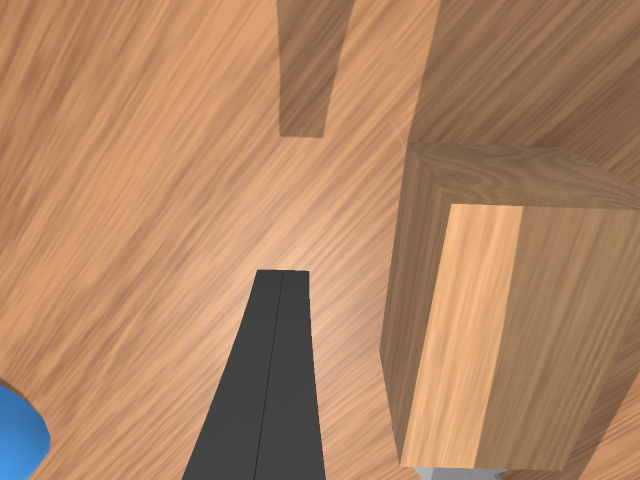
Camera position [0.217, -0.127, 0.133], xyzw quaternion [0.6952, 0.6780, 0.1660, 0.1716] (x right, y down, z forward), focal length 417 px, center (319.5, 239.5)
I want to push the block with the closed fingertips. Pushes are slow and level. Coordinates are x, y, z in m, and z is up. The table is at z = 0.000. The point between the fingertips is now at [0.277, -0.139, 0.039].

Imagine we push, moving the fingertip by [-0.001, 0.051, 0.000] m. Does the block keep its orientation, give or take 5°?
No.

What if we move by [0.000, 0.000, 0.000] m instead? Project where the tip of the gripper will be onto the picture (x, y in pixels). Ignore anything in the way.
[285, 278]

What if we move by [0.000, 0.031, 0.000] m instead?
[400, 275]

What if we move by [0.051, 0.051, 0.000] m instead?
[453, 409]

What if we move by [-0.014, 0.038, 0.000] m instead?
[431, 227]

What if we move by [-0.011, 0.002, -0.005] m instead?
[289, 234]
